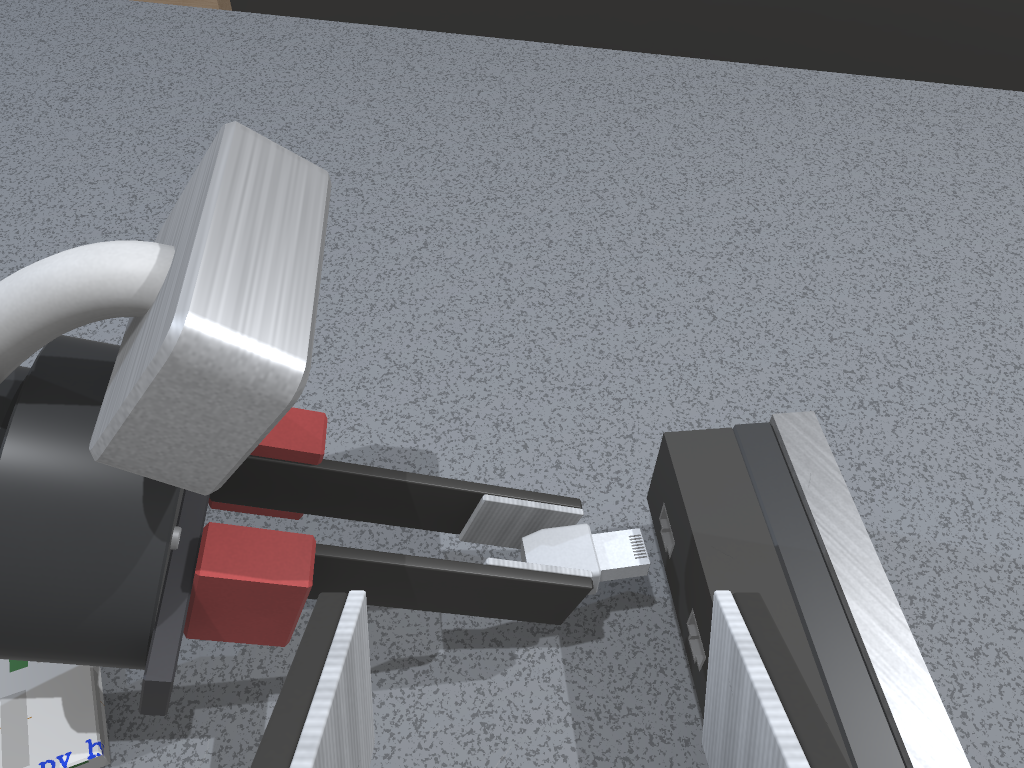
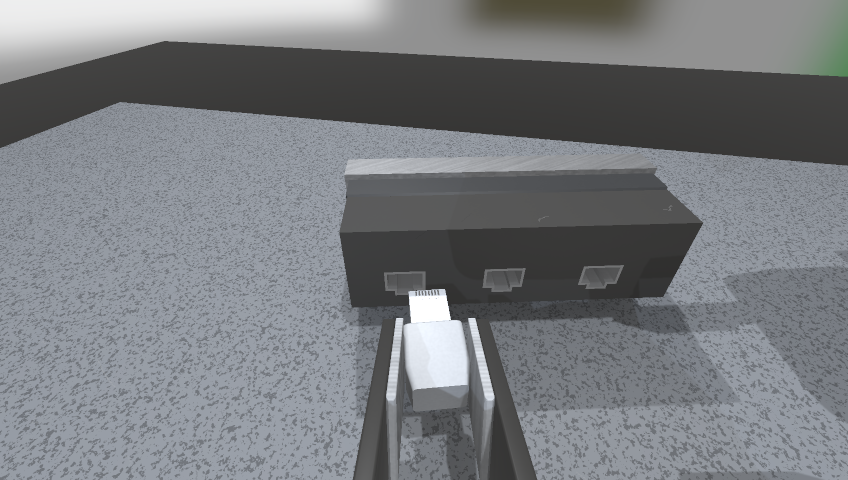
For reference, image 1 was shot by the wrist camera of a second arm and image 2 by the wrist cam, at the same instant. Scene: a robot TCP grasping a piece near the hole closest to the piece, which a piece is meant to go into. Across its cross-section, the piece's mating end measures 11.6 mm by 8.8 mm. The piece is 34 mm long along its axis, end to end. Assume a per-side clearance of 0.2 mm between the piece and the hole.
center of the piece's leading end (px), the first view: [643, 551]
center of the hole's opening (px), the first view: [666, 530]
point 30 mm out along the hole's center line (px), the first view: [565, 538]
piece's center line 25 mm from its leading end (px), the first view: [558, 562]
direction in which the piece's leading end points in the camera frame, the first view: [0.99, -0.10, 0.13]
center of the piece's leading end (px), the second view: [426, 296]
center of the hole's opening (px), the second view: [405, 281]
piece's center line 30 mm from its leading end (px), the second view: [438, 382]
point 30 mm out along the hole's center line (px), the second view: [405, 357]
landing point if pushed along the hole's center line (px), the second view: [425, 278]
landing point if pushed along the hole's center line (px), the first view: [673, 548]
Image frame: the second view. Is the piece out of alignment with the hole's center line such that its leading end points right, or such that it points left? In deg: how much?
left, 3°
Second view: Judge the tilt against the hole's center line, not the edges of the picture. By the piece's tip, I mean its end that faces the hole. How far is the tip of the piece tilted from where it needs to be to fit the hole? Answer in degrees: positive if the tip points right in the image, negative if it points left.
-3°
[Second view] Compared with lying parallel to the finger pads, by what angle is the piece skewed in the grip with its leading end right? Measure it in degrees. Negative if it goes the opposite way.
-5
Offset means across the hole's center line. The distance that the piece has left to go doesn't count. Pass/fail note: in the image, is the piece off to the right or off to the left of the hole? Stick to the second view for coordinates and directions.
Off to the right
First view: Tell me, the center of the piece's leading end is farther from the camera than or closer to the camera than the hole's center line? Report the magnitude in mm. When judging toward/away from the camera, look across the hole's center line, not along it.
closer, 4.6 mm
